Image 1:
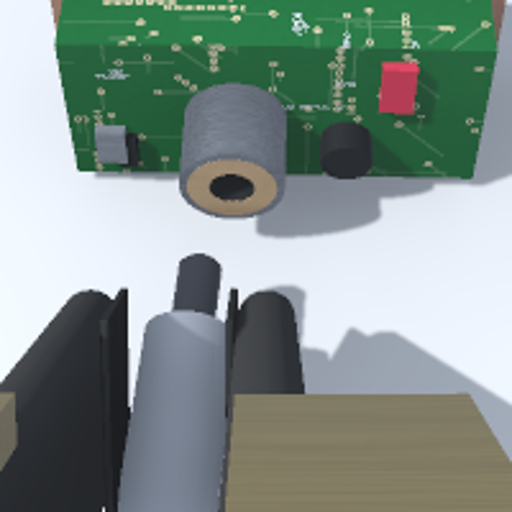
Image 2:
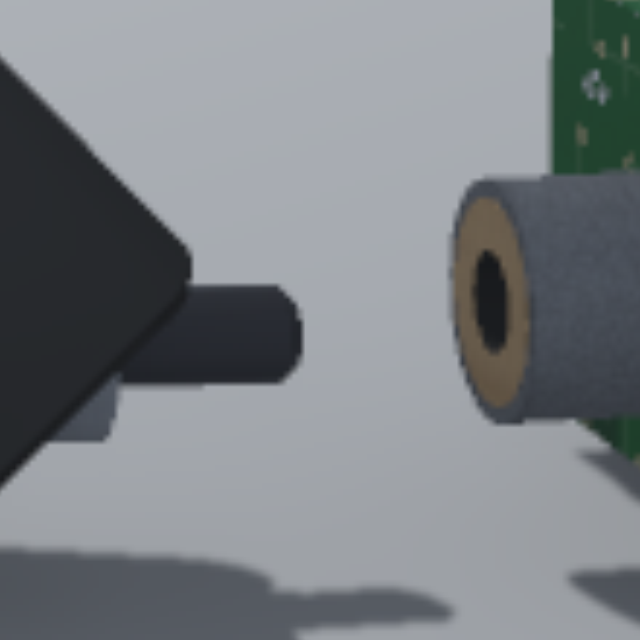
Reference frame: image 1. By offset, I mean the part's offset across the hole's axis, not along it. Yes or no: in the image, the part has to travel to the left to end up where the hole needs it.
No

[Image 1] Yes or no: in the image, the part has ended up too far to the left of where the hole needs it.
Yes

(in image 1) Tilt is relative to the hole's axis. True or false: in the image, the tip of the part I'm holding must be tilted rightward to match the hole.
False

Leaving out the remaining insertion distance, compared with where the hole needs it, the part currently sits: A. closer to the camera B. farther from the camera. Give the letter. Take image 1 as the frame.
B

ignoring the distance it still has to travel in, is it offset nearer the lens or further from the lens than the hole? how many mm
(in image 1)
further from the lens, 2.3 mm

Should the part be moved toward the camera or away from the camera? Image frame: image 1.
toward the camera
